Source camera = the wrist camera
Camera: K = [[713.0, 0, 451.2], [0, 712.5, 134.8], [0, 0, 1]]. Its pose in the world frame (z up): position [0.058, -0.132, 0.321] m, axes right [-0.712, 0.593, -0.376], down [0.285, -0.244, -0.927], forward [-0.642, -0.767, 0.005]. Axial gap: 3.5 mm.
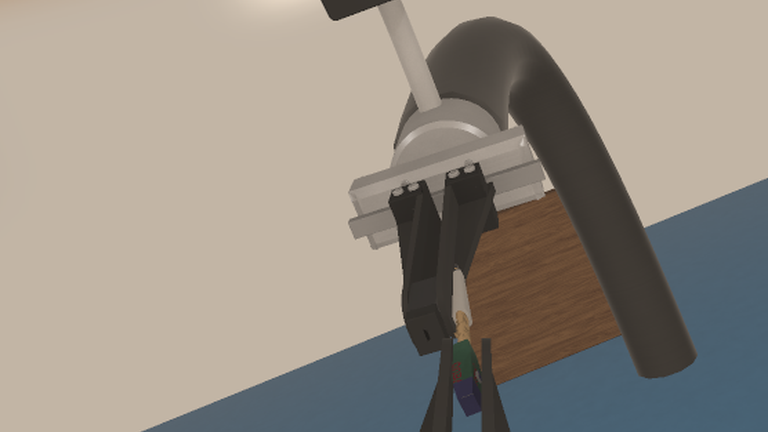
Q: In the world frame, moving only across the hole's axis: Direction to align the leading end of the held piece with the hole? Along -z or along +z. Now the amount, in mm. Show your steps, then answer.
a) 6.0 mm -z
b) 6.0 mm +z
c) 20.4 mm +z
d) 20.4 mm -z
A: Move right ≈ -8.0 mm, along [-0.68, 0.57, -0.46]
Move farther from the camera ≈ 28.3 mm, along [0.14, -0.51, -0.85]
z: -8.0 × -0.46 + 28.3 × -0.85 = -20.4 mm
Final answer: d
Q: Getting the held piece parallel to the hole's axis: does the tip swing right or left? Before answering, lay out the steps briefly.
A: Tip at (457, 267)
50 mm back along its center line: (466, 362)
If it were straight, that would be at (452, 360)
The difference has a component of 13.8 px right
At about 3.92 px/mm, that's 13.8 / 3.92 = 3.5 mm
Its tail end leans asin(3.5 / 50) = 4° that way, so its tip points left
Final answer: Right
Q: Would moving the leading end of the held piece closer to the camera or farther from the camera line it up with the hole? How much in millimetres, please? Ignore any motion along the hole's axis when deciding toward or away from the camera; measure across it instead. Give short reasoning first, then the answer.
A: Tip at (457, 267), hole at (427, 335)
Gap along the axis ≈ 3.5 mm
Pushed straight in, it lands at (458, 262)
Its miss has a component of 75.2 px closer to the camera
Scale that way ≈ 2.66 px/mm
Offset = 75.2 / 2.66 = 28.3 mm
Final answer: Farther, 28.3 mm
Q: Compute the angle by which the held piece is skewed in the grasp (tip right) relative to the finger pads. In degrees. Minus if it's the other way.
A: -4
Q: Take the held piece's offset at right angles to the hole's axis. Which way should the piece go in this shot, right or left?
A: It should go left.
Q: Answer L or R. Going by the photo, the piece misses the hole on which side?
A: R
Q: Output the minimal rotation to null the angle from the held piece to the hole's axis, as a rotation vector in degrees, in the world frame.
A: [1, -2, -3]
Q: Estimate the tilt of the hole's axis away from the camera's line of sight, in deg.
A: 33°
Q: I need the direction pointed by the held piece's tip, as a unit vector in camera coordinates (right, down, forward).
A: [-0.03, -0.31, 0.95]
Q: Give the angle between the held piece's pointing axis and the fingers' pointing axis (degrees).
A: 4°
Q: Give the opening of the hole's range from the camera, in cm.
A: 25.1 cm
